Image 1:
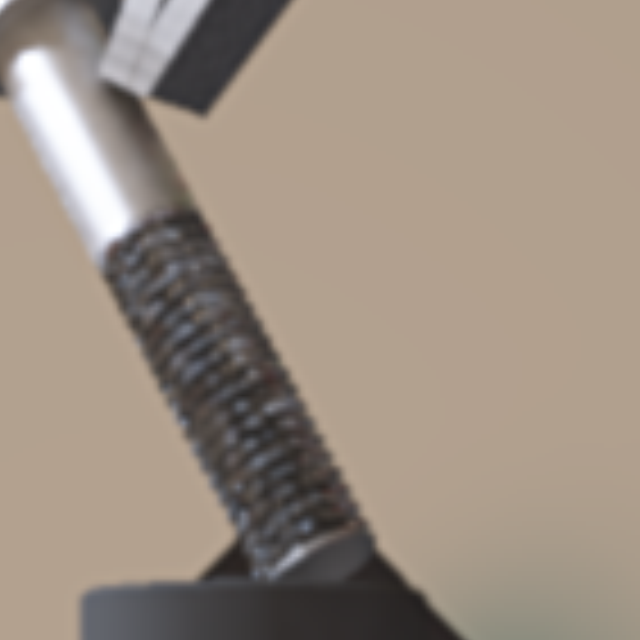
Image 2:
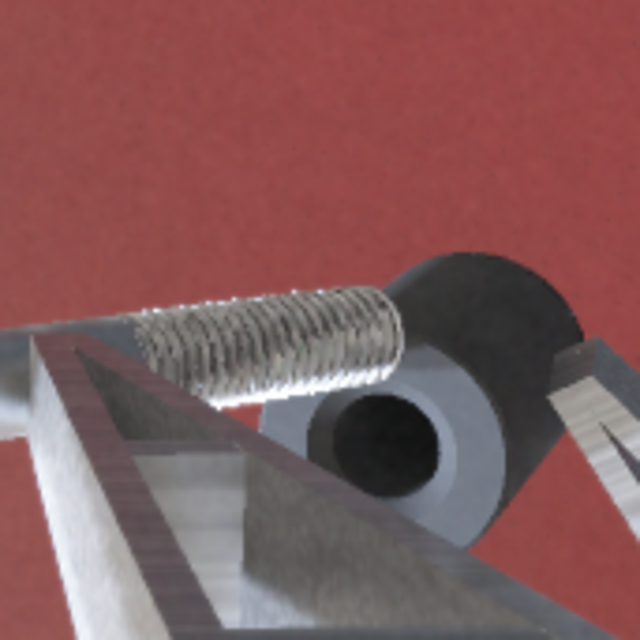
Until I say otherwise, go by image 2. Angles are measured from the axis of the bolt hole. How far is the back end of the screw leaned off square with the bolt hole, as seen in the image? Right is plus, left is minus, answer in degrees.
-31°
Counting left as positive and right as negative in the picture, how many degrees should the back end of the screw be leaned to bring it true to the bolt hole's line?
-31°
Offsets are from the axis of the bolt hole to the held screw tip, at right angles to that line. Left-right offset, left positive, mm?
1 mm
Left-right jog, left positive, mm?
-1 mm
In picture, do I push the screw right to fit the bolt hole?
Yes
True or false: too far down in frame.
False
